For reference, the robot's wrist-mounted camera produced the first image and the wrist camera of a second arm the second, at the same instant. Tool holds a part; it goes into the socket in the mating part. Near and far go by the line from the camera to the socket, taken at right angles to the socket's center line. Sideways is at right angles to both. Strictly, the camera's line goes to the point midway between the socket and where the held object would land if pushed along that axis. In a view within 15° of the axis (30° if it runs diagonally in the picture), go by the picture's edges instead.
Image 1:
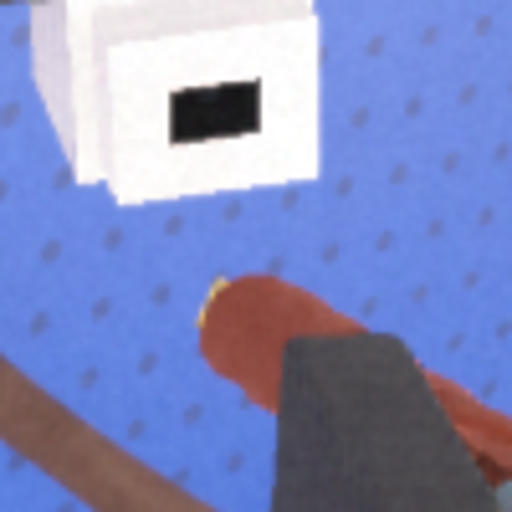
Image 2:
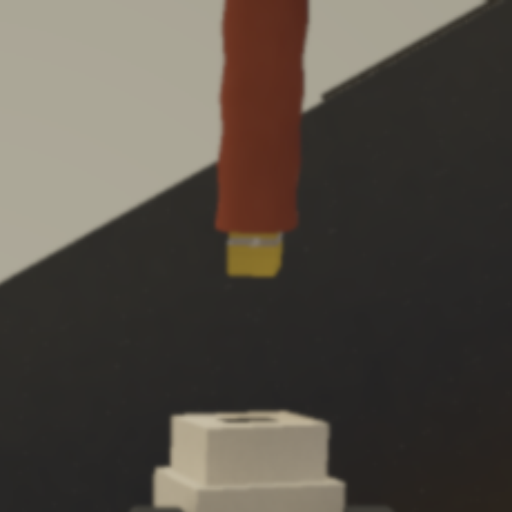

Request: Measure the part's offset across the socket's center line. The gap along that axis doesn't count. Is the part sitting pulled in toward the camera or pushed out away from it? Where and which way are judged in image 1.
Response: Pushed out away from the camera, 4.5 mm.
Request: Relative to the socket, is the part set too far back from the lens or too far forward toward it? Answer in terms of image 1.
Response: Too far back from the lens, 4.5 mm.
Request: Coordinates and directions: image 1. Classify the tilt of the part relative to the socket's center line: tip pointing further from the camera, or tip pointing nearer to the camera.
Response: further
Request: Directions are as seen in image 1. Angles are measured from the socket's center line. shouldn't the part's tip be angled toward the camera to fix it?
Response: yes
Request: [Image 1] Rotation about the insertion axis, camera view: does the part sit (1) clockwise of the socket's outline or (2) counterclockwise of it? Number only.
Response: 1
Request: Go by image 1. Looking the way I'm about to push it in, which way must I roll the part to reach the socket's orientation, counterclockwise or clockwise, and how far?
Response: Counterclockwise, 32.5°.
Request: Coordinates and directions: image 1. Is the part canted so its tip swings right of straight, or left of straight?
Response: Left
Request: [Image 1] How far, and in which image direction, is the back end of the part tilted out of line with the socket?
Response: 11.3° to the right
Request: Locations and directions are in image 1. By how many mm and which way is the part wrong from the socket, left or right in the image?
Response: 4.4 mm left
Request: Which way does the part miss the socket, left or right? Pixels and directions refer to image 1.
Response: left
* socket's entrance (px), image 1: (215, 112)
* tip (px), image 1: (240, 316)
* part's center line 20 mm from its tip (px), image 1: (356, 397)
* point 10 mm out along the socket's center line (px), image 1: (251, 180)
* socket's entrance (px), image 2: (247, 419)
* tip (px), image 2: (254, 271)
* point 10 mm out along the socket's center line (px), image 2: (251, 331)
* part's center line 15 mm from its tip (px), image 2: (259, 138)
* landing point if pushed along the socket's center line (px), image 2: (248, 413)
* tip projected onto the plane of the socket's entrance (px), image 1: (182, 194)
